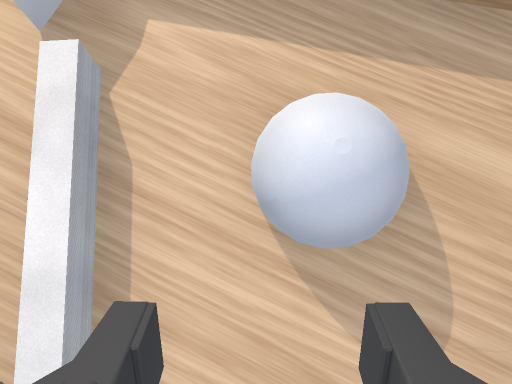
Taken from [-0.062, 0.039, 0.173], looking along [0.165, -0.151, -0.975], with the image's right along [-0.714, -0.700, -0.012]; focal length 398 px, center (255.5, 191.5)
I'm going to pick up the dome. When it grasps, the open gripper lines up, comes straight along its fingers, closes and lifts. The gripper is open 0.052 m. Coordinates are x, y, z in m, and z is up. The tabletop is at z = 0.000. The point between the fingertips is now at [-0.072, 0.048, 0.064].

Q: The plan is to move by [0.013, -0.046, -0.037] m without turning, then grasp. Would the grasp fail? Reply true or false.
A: true
